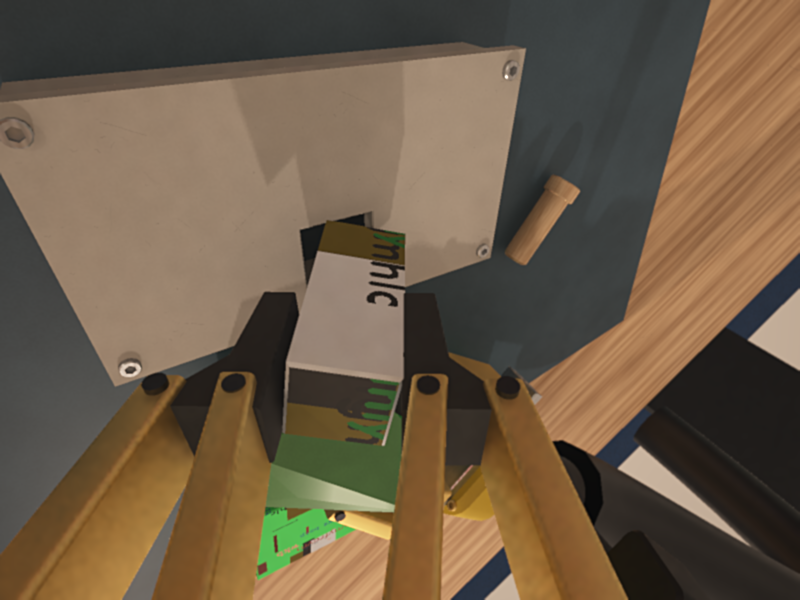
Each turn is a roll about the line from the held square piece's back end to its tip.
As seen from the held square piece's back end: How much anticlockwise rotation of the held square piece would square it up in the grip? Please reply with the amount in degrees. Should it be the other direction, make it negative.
11
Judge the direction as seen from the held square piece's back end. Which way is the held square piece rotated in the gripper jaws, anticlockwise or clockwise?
Clockwise
